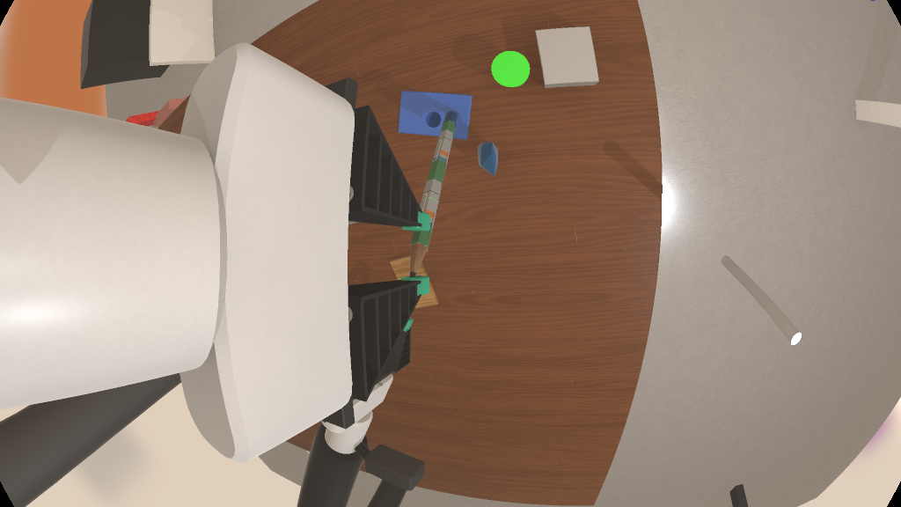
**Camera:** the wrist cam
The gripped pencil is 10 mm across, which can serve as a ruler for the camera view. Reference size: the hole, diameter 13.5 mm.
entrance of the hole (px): (433,119)
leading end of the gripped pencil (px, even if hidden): (451,116)
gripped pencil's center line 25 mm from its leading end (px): (447,133)
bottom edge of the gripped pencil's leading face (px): (451,120)
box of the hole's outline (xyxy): [425, 111, 441, 127]
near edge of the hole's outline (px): (441,119)
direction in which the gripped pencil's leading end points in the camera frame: [0.13, -0.82, 0.56]
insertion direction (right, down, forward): [0.29, -0.39, 0.88]
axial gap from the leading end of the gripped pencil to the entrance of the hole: 12.4 mm
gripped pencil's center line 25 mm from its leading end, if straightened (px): (441,115)
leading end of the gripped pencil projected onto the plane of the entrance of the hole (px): (456,116)
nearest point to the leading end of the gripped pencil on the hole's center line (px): (428,119)

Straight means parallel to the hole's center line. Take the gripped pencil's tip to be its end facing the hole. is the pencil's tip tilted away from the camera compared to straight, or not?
yes

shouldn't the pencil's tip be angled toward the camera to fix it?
yes

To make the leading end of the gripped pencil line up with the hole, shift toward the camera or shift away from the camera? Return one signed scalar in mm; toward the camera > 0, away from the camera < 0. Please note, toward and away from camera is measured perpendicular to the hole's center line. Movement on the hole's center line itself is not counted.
-19.5

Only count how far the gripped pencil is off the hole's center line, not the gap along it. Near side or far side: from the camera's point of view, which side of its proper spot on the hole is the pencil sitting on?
Near side

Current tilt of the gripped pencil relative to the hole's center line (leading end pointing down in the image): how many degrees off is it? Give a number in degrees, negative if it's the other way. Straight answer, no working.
-31

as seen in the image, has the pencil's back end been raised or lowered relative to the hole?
it's been lowered.
